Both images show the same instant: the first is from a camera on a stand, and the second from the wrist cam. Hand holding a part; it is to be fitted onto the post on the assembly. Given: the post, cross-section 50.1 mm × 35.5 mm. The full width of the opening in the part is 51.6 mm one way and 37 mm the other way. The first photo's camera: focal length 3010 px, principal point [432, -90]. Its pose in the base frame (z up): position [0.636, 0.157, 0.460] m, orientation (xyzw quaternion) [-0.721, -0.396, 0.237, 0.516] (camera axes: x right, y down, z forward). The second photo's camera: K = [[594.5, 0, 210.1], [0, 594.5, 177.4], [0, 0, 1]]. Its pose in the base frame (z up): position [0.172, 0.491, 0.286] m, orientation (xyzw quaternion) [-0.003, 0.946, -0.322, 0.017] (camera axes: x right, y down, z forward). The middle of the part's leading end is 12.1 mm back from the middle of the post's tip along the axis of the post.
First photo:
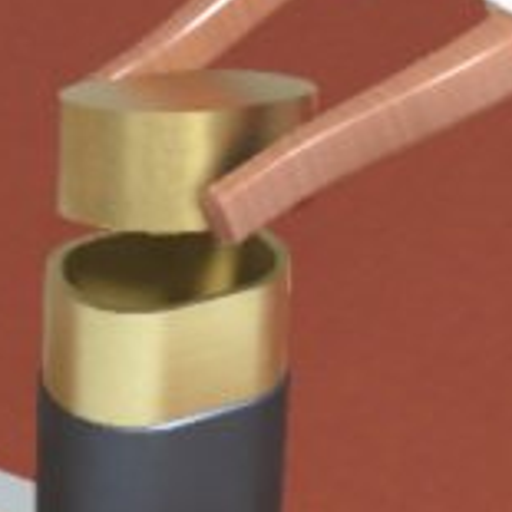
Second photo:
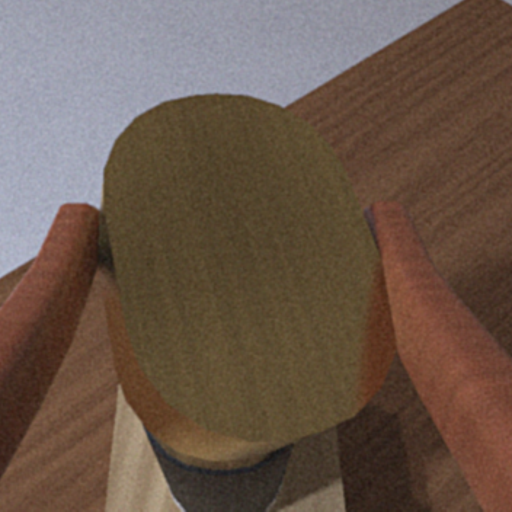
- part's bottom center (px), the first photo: [187, 204]
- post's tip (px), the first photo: [169, 261]
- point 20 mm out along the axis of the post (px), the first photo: [172, 172]
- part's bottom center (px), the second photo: [216, 293]
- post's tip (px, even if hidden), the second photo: [218, 305]
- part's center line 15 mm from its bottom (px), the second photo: [235, 262]
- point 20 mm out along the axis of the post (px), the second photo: [216, 254]
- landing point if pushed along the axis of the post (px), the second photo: [217, 321]
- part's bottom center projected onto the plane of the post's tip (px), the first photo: [184, 258]
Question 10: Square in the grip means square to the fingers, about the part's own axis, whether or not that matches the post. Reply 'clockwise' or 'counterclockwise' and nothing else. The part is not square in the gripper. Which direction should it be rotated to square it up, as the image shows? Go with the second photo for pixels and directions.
clockwise
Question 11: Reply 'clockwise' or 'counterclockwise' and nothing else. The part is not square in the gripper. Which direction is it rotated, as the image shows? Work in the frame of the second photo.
counterclockwise
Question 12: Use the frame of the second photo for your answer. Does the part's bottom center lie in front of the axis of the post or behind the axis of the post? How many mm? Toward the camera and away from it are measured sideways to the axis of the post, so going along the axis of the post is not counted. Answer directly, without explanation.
4 mm in front
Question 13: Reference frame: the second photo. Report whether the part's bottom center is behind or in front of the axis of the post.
in front
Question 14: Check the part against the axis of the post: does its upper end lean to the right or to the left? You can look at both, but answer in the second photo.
right
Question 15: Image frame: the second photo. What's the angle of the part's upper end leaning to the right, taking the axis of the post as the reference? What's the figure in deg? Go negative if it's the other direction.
13
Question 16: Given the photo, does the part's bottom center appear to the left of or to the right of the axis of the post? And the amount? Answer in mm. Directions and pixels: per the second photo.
0 mm
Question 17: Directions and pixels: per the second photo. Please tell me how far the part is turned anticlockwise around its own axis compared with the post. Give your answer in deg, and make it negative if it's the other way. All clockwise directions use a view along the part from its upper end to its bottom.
16
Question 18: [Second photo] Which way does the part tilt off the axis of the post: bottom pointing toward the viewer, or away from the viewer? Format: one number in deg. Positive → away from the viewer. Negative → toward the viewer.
7
